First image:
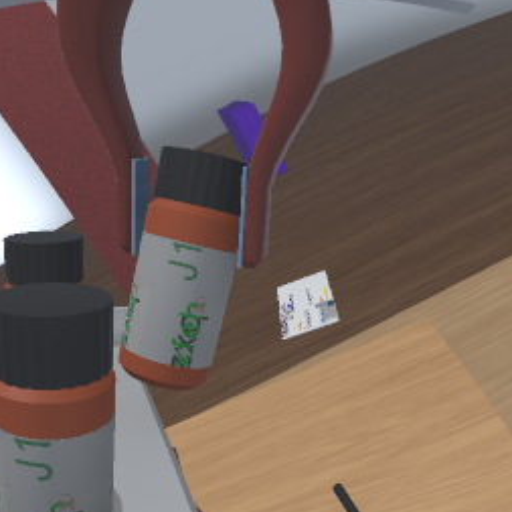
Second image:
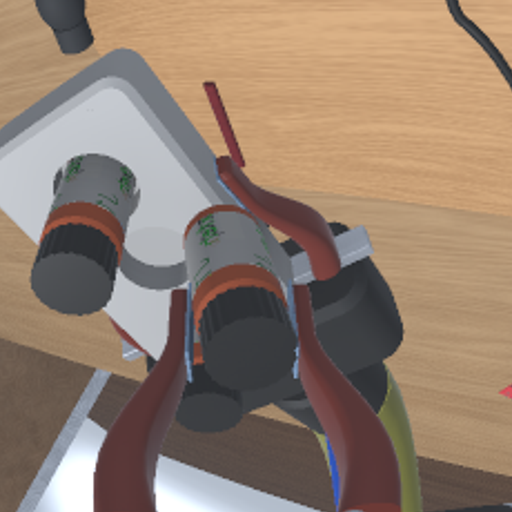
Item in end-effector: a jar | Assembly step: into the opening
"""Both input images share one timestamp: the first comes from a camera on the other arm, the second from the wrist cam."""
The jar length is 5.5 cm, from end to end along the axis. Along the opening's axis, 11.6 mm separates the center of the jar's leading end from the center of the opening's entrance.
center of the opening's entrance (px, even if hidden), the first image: (50,429)
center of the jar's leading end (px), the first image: (160,375)
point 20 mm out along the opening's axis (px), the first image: (48,353)
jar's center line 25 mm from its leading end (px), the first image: (183,278)
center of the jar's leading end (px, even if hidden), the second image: (221,236)
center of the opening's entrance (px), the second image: (156,259)
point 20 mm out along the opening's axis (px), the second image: (152,302)
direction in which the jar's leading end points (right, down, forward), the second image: [-0.15, -0.56, 0.82]
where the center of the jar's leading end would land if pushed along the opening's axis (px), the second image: (221,213)
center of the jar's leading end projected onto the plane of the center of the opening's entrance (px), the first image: (158,417)

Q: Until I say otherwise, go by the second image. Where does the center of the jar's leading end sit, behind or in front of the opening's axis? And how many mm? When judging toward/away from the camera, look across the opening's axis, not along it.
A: 20 mm in front

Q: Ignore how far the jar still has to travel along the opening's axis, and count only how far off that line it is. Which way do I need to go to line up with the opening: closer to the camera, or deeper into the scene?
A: Deeper into the scene.

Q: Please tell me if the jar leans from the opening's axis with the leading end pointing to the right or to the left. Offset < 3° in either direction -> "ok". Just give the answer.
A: left

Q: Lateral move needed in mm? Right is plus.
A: -20 mm

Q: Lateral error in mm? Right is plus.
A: 20 mm

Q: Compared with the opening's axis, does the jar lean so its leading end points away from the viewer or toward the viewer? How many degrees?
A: 9.1° away

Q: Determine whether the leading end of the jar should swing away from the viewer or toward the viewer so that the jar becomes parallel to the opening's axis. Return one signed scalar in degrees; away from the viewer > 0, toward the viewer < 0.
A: -9.1
